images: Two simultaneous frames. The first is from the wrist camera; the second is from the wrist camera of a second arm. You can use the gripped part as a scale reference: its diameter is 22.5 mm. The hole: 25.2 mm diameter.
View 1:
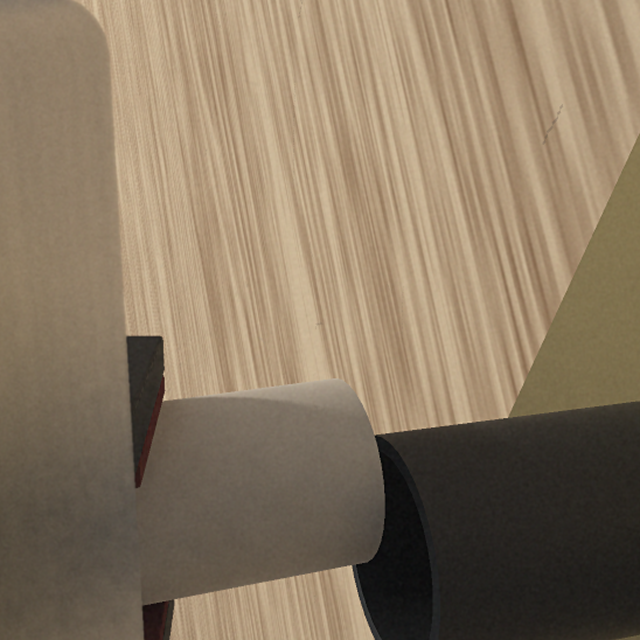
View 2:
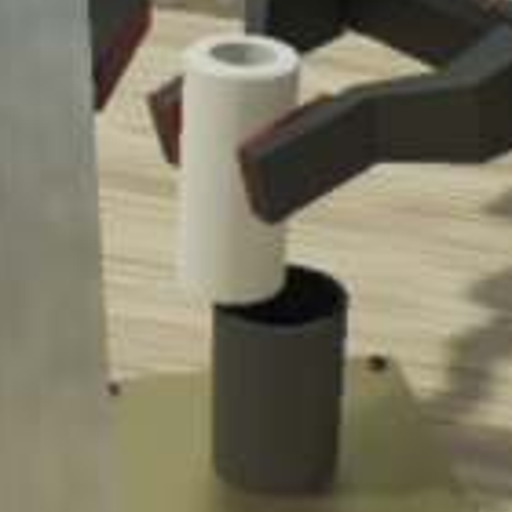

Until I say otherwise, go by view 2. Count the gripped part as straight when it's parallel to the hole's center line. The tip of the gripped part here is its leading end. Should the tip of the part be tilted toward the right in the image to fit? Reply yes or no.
yes

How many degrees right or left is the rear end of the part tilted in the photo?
1.9° right.

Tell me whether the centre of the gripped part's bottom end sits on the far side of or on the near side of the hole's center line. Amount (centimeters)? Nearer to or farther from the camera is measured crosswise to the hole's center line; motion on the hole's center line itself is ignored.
far side, 0.22 cm

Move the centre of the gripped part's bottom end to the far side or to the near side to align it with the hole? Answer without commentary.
near side
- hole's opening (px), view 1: (387, 555)
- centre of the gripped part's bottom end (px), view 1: (346, 470)
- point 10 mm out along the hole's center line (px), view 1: (307, 568)
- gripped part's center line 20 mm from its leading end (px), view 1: (185, 496)
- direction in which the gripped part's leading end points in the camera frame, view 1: [0.95, -0.12, 0.29]
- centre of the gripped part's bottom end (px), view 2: (230, 277)
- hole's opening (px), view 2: (280, 295)
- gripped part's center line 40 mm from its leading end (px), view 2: (240, 99)
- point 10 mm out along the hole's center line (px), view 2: (282, 254)
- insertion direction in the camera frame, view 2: [-0.05, 0.85, 0.52]
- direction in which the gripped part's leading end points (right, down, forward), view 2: [-0.08, 0.86, 0.50]
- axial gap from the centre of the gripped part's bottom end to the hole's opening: 0.30 cm
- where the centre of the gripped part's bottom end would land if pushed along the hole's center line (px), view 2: (230, 289)
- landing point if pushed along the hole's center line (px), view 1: (368, 466)

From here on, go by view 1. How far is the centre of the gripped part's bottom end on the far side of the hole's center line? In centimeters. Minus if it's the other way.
0.15
